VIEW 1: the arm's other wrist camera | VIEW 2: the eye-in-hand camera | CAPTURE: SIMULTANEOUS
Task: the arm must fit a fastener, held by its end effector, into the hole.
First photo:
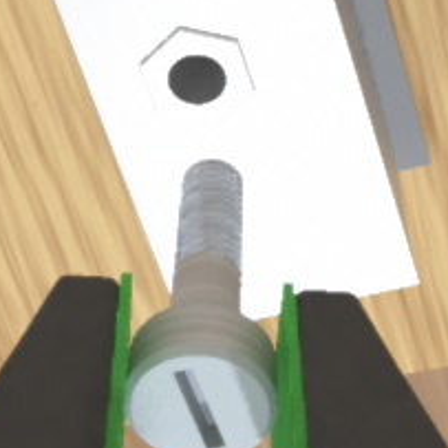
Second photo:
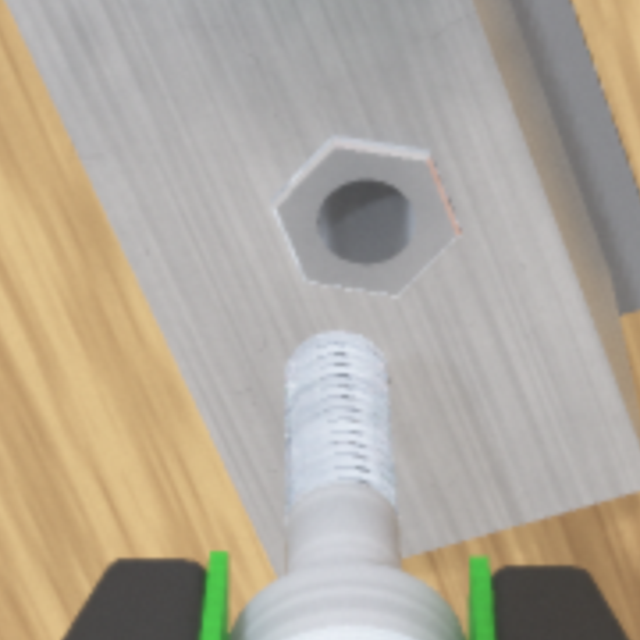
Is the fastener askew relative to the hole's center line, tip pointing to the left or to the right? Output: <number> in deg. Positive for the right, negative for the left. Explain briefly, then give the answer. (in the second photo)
Tip at (336, 371)
20 mm back along its center line: (343, 552)
If it were straight, that would be at (336, 552)
The difference has a component of 6.6 px to the right
At about 14.88 px/mm, that's 6.6 / 14.88 = 0.4 mm
Its back end leans asin(0.4 / 20) = 1° that way, so its tip points to the left
So: -1

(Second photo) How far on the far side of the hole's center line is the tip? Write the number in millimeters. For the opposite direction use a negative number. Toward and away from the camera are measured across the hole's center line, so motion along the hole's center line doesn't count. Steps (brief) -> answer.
The second photo: tip at (336, 371), hole at (366, 222)
The first photo: tip at (212, 182), hole at (197, 79)
Let g be the gap along the axis, d the offset away from the second photo's camera, and s the offset to the right in the second photo
s ≈ -2.5 mm
In the second photo it looks 11.1 mm out along the axis: 0.53 g + 0.85 d + 0.01 s = 11.1
In the first photo it looks 12.4 mm out along the axis: 0.54 g - 0.84 d = 12.4
Solving: g = 22.0 mm, d = -0.6 mm
So: -0.6
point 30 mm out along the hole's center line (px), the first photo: (190, 219)
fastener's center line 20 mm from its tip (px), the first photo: (206, 296)
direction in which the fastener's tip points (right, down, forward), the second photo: [-0.01, -0.38, 0.92]
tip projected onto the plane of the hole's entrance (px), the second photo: (336, 215)
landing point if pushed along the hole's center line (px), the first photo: (215, 84)

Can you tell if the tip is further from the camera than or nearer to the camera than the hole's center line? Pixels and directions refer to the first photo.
further

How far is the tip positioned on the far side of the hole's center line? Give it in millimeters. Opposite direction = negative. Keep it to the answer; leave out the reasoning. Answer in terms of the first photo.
0.7
